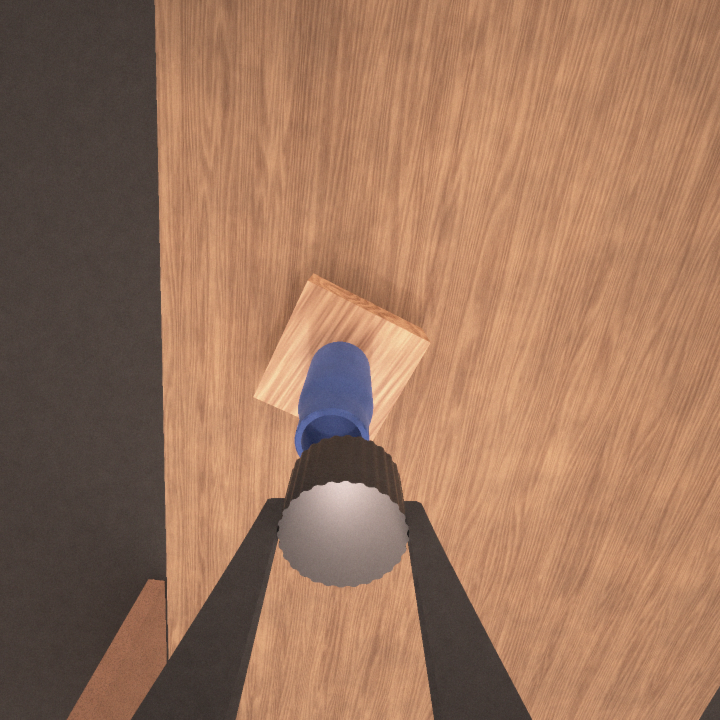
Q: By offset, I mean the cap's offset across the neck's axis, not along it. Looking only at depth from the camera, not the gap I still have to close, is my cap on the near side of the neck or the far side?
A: It's on the near side.
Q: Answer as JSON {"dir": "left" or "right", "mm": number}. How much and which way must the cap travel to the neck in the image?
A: {"dir": "left", "mm": 8.1}
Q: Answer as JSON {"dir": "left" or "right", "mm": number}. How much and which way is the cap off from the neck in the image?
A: {"dir": "right", "mm": 8.1}
